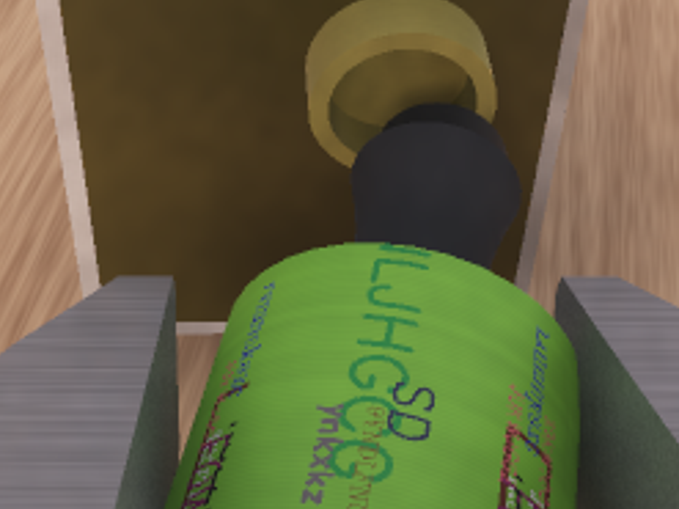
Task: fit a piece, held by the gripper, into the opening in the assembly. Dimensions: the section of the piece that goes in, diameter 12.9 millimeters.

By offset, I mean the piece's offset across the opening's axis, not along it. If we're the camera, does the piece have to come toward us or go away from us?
toward us

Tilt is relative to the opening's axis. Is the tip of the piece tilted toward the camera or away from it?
away

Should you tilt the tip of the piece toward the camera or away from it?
toward

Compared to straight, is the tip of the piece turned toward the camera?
No

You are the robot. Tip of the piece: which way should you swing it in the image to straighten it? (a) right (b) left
b

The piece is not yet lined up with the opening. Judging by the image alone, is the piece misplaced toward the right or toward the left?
Toward the right
